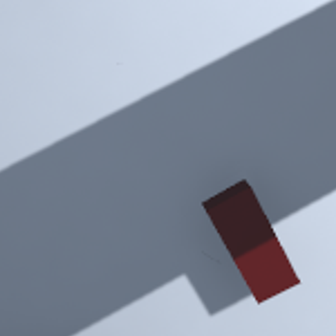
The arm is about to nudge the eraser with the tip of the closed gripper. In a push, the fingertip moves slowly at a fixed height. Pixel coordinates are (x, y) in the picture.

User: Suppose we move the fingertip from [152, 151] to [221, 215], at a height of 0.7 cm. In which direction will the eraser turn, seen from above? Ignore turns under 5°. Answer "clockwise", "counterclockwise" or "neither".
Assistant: neither
